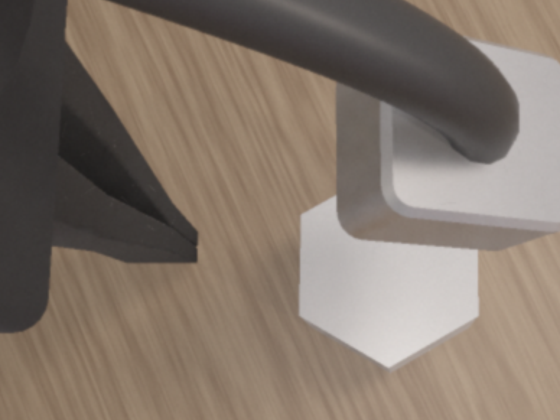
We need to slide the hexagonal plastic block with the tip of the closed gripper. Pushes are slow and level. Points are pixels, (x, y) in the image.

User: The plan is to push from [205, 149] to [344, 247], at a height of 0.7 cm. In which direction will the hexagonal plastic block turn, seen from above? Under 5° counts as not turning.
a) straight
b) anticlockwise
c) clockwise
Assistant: a
